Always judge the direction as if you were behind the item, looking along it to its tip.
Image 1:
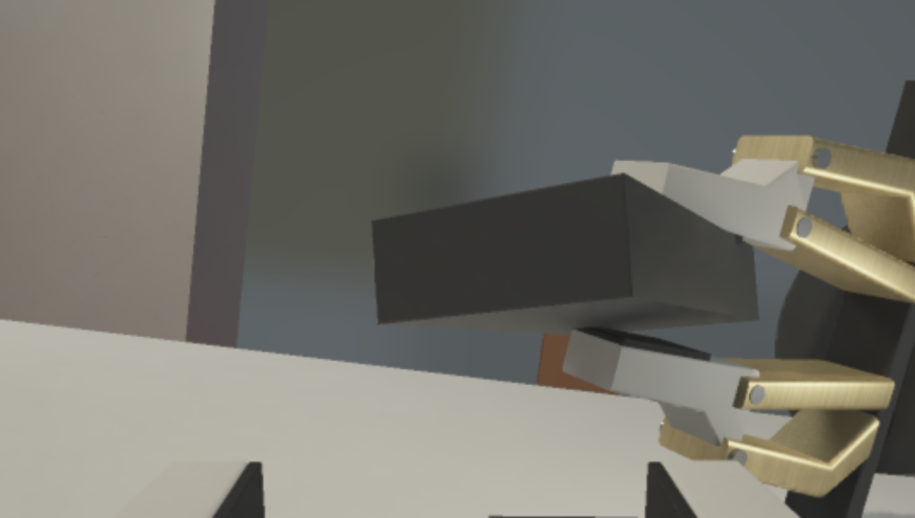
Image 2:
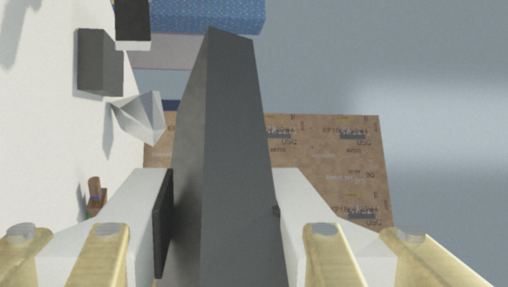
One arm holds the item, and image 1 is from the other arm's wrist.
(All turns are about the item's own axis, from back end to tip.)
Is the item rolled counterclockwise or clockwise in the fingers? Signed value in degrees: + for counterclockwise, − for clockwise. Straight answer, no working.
-19
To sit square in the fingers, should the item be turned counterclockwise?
Yes
